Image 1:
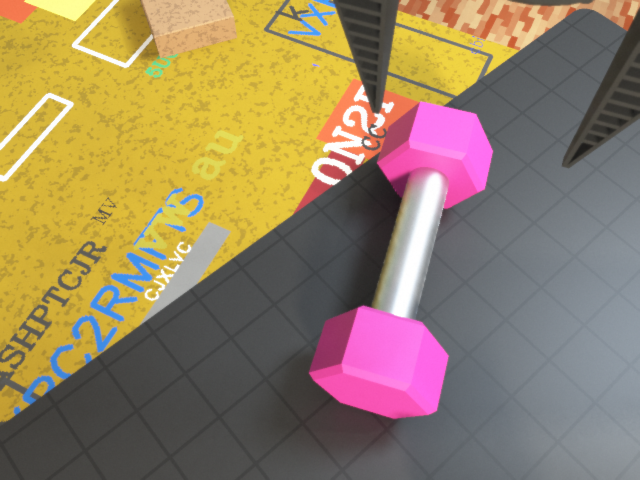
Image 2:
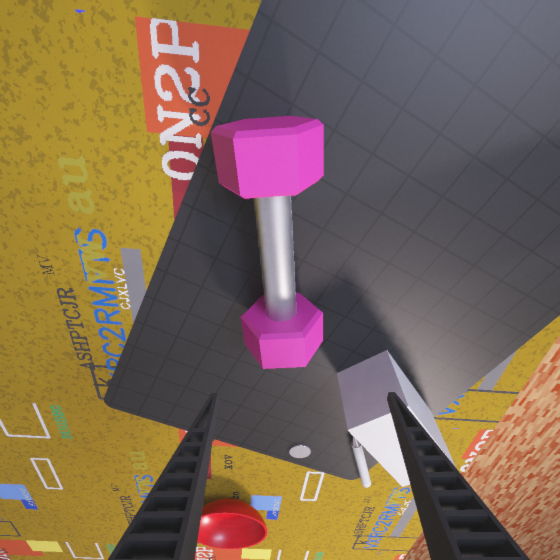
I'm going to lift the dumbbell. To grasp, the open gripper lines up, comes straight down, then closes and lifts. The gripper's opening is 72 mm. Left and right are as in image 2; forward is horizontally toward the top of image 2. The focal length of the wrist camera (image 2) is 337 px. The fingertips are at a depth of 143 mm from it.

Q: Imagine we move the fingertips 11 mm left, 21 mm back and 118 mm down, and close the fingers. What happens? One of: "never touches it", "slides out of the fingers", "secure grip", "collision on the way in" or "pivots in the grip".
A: pivots in the grip
